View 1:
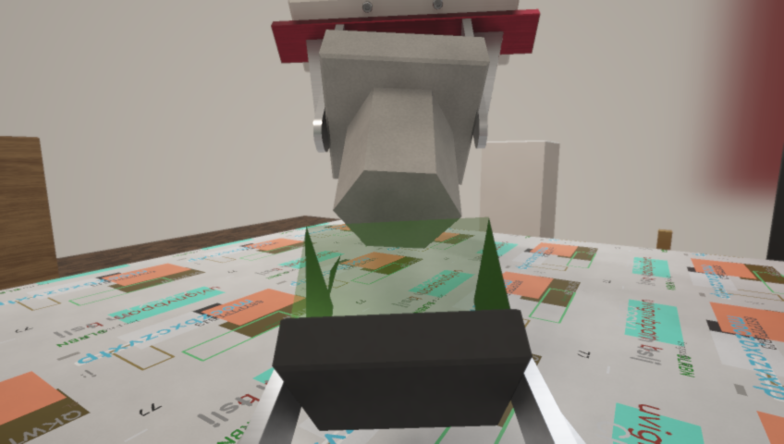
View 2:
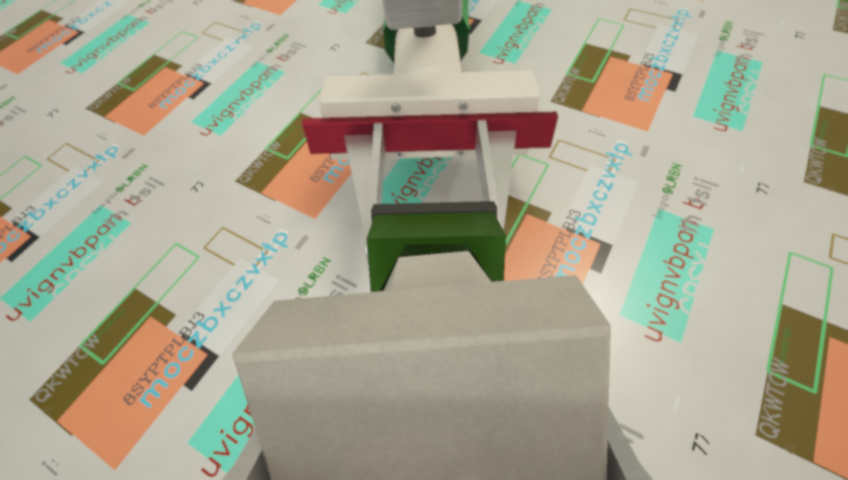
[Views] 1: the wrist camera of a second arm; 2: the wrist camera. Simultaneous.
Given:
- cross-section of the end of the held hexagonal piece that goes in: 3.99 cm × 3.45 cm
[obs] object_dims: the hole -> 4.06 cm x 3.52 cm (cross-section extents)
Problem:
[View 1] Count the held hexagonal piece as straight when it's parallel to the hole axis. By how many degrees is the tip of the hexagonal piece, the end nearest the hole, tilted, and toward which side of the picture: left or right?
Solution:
3° to the left
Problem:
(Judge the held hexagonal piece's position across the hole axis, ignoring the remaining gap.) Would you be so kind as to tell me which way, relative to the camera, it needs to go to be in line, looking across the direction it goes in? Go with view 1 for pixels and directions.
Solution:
Away from the camera
